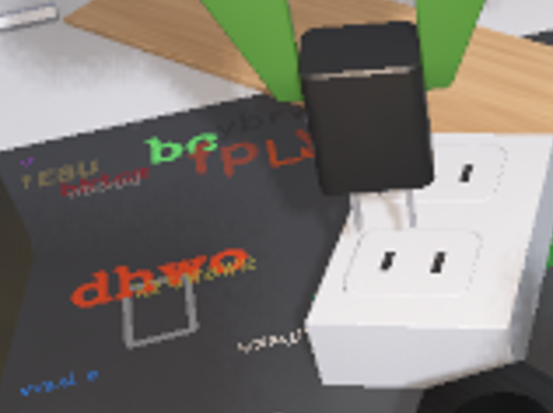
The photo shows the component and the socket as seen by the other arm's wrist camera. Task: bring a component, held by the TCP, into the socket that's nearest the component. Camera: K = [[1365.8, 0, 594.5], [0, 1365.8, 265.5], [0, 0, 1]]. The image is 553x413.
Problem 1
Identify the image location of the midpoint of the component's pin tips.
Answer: (386, 222)
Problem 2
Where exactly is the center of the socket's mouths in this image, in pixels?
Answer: (412, 261)
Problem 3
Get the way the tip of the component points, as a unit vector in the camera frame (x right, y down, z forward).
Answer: [0.02, 0.75, 0.66]
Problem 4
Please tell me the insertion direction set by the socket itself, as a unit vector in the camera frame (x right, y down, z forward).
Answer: [0.07, 0.75, 0.65]
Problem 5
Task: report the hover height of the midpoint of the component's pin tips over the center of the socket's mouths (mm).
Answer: 12
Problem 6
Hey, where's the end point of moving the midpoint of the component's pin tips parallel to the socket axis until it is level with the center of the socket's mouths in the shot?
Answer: (394, 262)
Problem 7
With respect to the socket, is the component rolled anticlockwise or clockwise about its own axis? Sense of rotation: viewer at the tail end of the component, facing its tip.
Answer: anticlockwise
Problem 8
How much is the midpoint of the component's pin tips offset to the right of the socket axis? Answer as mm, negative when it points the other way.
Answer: -4
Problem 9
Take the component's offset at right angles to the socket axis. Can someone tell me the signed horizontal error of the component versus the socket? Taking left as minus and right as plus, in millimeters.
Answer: -4 mm
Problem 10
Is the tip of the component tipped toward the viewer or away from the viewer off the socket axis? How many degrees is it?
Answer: 1° away
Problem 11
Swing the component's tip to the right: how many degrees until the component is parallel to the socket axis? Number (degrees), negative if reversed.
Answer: +3
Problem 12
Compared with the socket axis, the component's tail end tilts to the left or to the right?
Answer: right
